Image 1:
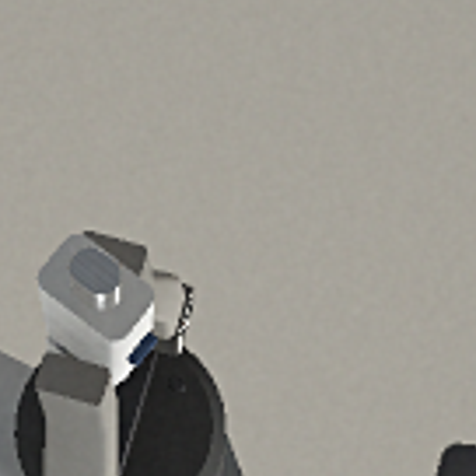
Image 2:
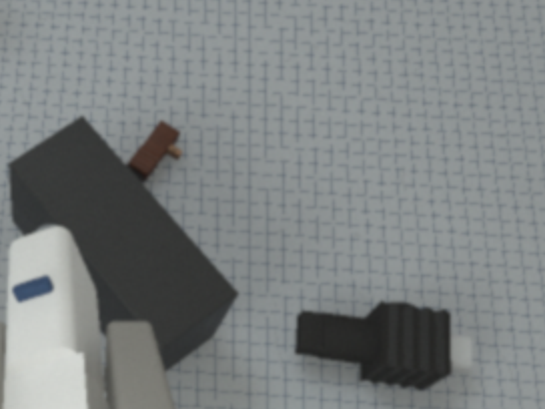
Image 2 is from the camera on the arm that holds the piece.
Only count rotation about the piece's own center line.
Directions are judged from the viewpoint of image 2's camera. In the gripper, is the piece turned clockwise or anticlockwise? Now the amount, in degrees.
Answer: Anticlockwise, 22 deg
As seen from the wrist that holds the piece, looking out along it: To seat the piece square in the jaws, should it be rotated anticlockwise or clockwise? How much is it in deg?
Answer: Clockwise, 22 deg
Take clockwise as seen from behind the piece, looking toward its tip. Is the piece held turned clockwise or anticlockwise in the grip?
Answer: Anticlockwise
